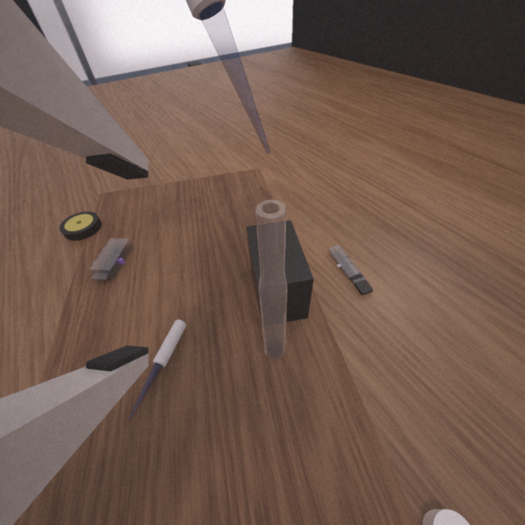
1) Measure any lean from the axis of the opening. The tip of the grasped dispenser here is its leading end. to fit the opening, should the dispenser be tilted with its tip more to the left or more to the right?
left
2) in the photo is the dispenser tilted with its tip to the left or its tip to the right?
right
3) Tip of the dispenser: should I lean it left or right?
Left.
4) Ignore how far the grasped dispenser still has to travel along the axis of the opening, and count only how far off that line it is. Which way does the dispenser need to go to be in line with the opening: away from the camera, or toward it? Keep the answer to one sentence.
It needs to go away from the camera.
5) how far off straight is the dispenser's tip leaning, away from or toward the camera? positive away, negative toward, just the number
-20.0°
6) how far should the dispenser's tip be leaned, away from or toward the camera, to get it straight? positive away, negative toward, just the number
+20.0°
